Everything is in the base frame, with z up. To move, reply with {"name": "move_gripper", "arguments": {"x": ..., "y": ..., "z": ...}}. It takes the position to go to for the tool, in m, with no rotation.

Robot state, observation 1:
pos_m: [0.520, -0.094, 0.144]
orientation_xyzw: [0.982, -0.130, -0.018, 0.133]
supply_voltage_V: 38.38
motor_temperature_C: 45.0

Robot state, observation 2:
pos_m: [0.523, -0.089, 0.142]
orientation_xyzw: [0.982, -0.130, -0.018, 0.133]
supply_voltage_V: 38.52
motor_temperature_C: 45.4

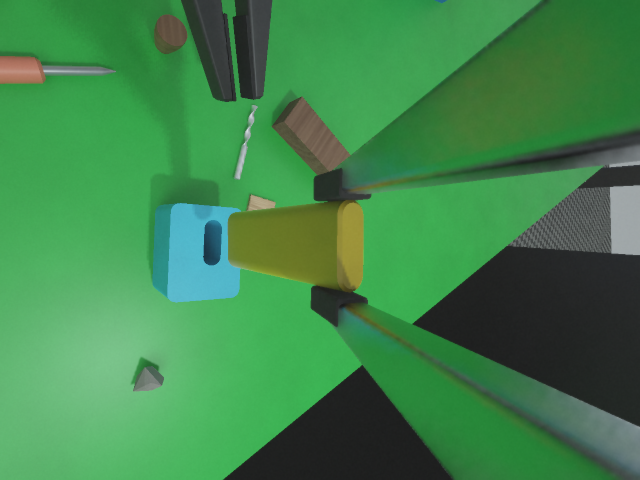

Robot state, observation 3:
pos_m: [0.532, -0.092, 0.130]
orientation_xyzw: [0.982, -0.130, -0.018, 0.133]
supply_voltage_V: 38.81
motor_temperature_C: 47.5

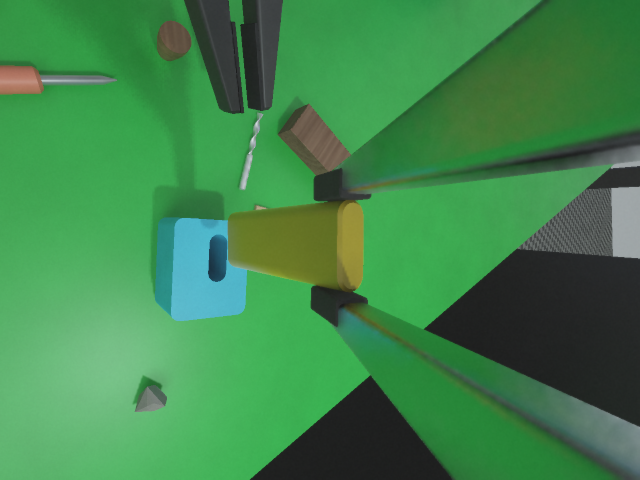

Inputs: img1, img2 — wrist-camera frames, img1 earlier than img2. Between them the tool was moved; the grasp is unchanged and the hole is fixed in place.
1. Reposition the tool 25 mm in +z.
{"name": "move_gripper", "arguments": {"x": 0.532, "y": -0.092, "z": 0.155}}
